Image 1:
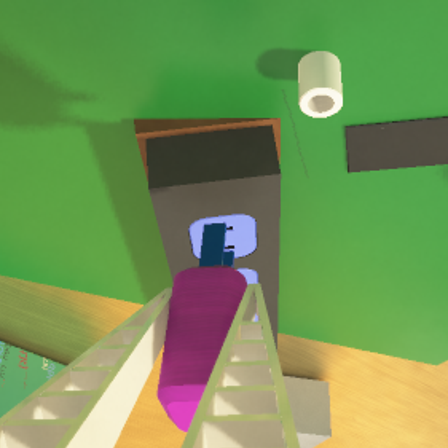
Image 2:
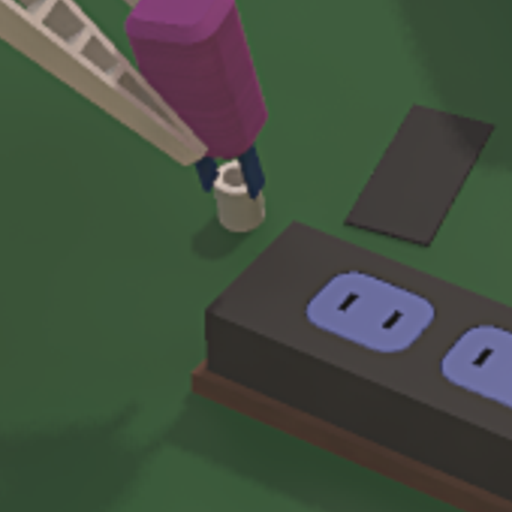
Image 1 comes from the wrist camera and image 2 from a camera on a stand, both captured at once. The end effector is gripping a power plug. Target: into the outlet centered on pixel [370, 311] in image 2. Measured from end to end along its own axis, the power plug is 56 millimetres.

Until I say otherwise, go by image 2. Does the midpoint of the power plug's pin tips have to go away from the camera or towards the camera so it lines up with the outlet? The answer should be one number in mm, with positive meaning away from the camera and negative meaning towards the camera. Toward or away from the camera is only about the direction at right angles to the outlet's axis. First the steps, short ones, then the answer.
Image 2: tip at (235, 188), outlet at (370, 311)
Image 1: tip at (219, 238), outlet at (223, 238)
Let g be the gap along the axis, d the offset away from image 2's camera, and s the offset to the right in image 2
s ≈ -33.0 mm
In image 2 it looks 28.8 mm out along the axis: 0.75 g + 0.66 d + 0.03 s = 28.8
In image 1 it looks -0.3 mm out along the axis: 0.85 g - 0.27 d + 0.44 s = -0.3
Solving: g = 22.8 mm, d = 19.2 mm
Answer: -19.2

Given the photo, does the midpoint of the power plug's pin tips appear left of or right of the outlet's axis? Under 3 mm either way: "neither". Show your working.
Tip at (235, 188), outlet at (370, 311)
Gap along the axis ≈ 22.9 mm
Pushed straight in, it lands at (237, 260)
Its miss has a component of 132.7 px left
Scale that way ≈ 4.02 px/mm
Offset = 132.7 / 4.02 = 33.0 mm
Answer: left

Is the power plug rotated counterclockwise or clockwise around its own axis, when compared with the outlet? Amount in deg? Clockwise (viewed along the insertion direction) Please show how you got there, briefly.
Across its tip, its midline runs from (209, 184) to (260, 192)
Matched to the outlet, that would run from (211, 181) to (259, 194)
So it's rolled about 7° counterclockwise
Answer: counterclockwise, 7°

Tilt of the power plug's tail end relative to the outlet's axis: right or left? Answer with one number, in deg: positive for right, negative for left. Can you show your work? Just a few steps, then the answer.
Tip at (235, 188)
50 mm back along its center line: (182, 24)
If it were straight, that would be at (229, 12)
The difference has a component of 46.3 px left
At about 4.45 px/mm, that's 46.3 / 4.45 = 10.4 mm
Its tail end leans asin(10.4 / 50) = 12° that way, so its tip points right
Answer: -12

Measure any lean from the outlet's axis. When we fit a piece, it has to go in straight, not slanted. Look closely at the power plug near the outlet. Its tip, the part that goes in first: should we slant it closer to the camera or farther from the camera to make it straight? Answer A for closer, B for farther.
A

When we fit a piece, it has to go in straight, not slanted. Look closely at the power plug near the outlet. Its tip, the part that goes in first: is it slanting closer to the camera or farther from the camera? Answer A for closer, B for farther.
B
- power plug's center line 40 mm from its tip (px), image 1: (207, 359)
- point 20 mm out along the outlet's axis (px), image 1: (229, 288)
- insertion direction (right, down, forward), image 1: [-0.12, -0.86, 0.50]
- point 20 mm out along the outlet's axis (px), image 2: (372, 248)
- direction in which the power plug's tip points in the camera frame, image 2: [0.16, 0.62, 0.77]
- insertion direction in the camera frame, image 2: [-0.05, 0.69, 0.73]
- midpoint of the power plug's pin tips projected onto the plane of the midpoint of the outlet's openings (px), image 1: (212, 175)

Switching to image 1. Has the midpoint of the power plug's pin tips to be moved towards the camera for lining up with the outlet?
no

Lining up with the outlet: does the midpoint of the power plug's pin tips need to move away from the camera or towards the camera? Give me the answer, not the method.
away
